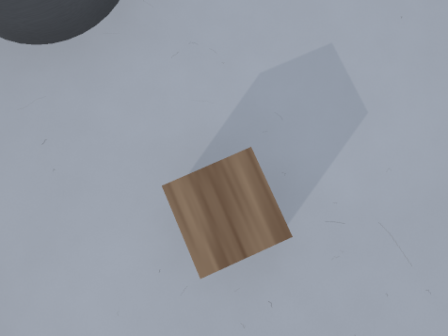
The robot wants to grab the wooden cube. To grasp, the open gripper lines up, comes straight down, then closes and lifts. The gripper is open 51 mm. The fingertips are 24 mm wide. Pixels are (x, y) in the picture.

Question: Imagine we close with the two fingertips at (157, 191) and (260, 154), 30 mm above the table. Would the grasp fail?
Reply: No
